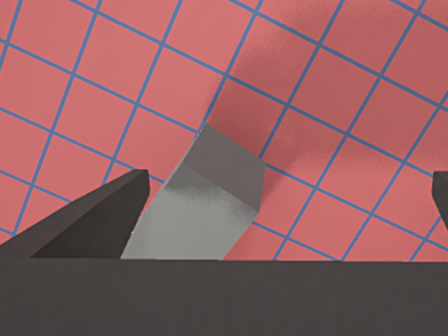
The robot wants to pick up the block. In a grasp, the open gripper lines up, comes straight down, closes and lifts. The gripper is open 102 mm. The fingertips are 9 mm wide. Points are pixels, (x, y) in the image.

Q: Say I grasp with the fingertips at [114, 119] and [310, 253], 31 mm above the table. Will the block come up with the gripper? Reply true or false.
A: true
